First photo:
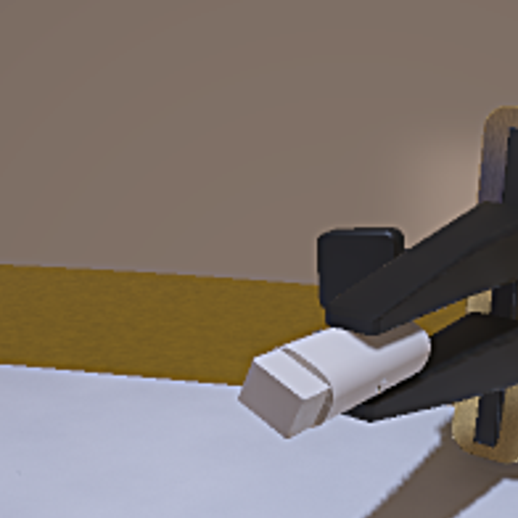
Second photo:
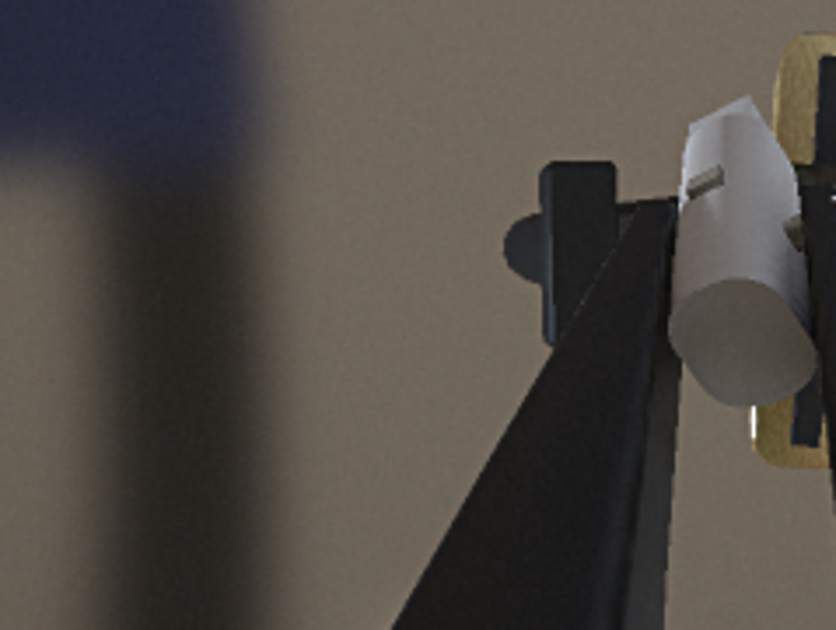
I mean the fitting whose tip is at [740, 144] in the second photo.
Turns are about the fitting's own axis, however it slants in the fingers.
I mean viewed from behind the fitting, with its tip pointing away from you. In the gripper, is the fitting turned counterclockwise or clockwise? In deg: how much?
counterclockwise, 22 degrees
